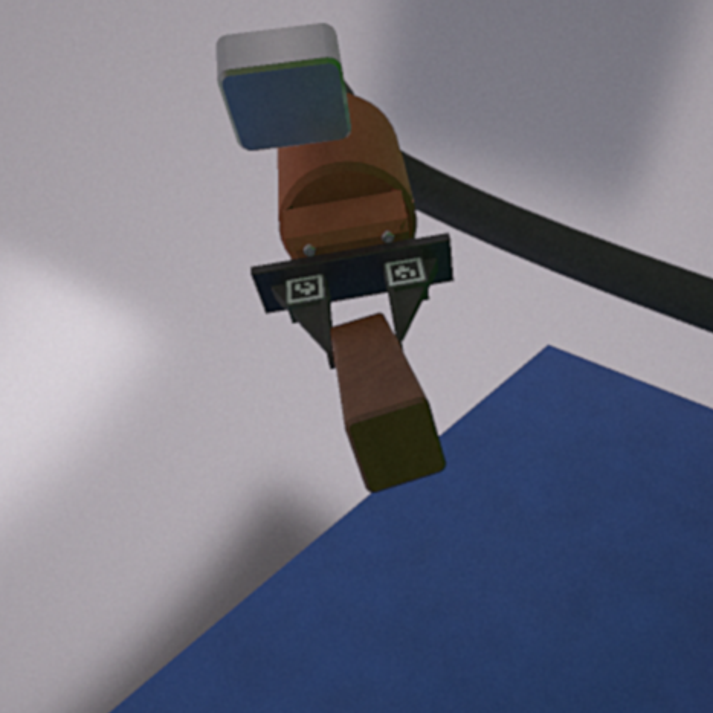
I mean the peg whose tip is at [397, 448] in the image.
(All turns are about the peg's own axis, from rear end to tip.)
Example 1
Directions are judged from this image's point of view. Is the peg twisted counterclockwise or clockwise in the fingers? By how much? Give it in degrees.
6° counterclockwise
